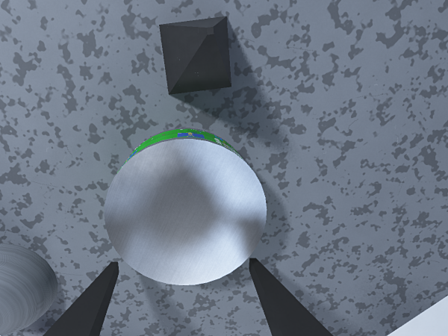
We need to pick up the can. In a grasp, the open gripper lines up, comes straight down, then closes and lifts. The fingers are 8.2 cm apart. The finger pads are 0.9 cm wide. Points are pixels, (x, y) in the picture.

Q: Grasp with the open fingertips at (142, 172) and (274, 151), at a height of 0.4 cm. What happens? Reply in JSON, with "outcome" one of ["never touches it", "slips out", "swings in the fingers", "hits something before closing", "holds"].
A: {"outcome": "hits something before closing"}
